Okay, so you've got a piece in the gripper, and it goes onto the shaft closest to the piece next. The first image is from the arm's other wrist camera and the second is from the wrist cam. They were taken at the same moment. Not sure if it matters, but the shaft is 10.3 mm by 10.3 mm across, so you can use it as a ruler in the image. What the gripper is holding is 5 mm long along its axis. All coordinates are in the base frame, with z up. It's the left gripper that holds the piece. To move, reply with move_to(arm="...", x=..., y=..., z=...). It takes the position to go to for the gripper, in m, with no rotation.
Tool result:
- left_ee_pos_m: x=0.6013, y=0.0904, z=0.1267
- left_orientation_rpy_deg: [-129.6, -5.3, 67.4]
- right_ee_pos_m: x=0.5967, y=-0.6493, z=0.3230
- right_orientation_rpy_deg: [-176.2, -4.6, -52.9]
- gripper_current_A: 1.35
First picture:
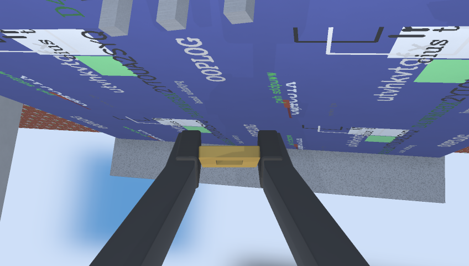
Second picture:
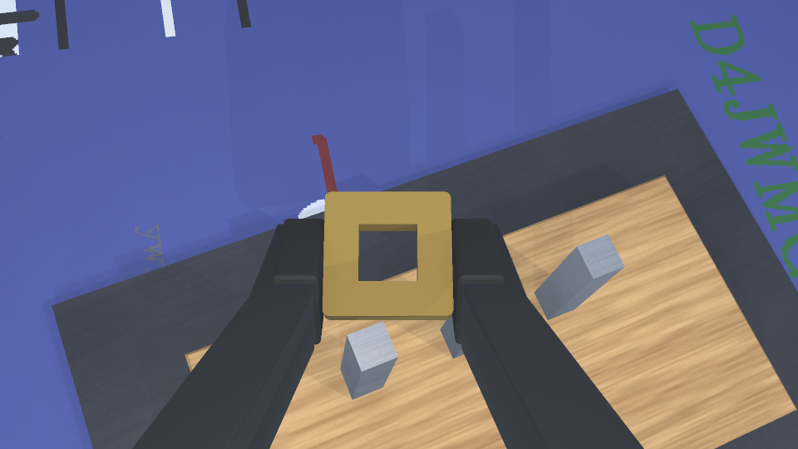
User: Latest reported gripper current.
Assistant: 1.35 A
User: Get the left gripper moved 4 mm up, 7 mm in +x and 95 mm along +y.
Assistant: move_to(arm="left", x=0.6083, y=0.1854, z=0.1307)
